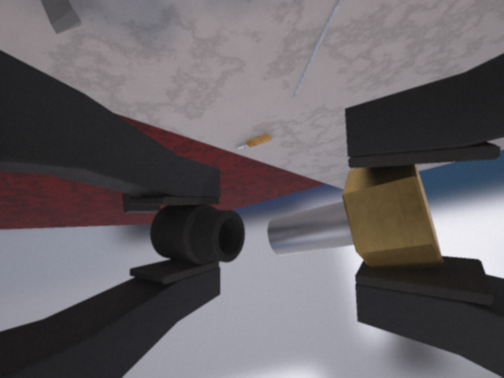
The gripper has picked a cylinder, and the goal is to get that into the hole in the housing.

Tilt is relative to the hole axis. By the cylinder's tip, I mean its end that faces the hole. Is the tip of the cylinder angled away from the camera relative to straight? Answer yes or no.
yes
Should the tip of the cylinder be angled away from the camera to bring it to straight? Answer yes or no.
no
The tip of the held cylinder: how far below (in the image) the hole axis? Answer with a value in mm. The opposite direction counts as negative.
-1.0
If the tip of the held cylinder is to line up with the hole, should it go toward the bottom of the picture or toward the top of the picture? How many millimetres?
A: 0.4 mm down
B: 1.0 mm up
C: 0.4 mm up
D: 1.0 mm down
D
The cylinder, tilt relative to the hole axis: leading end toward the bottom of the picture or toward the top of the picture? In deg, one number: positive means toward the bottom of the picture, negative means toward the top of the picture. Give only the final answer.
13.4
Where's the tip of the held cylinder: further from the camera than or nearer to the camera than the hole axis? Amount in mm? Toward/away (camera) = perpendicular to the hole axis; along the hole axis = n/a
3.2 mm further
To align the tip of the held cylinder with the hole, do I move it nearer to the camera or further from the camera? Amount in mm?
3.2 mm nearer
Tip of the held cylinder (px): (278, 236)
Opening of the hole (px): (230, 236)
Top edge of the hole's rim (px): (232, 217)
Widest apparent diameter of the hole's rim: 38 px
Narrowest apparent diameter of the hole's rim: 23 px
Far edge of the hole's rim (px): (241, 237)
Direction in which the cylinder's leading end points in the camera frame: [-0.81, 0.24, 0.54]
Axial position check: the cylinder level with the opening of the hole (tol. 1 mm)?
No
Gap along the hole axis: 12.6 mm
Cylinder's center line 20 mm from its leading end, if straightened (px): (360, 243)
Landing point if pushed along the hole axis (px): (238, 233)
